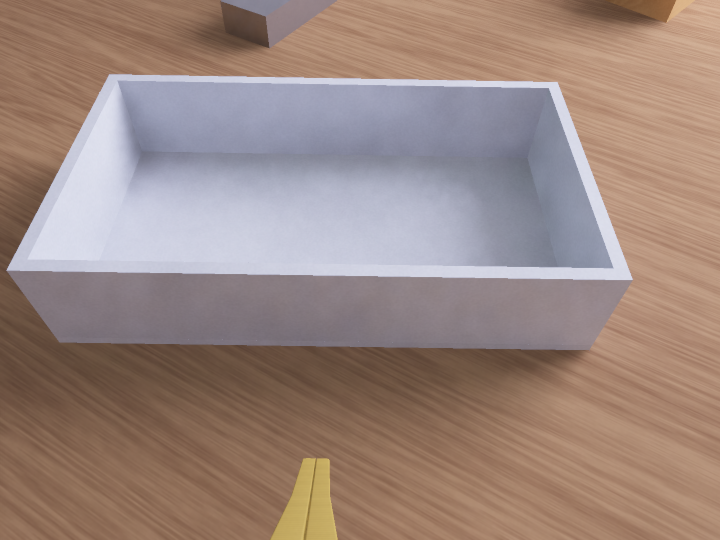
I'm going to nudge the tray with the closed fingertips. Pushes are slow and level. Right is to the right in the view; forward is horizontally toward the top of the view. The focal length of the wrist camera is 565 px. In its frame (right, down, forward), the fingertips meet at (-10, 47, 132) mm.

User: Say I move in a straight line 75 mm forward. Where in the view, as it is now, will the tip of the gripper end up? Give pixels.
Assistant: (328, 236)

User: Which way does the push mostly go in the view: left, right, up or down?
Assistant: up

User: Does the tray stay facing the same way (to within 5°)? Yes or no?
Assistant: Yes

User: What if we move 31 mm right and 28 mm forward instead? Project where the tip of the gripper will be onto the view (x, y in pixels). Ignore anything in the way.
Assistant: (439, 365)

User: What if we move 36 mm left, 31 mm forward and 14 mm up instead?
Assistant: (175, 325)

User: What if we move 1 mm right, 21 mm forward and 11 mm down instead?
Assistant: (325, 408)

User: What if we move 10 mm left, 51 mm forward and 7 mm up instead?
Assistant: (288, 280)

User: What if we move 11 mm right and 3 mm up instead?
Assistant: (364, 467)

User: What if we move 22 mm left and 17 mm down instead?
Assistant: (235, 495)
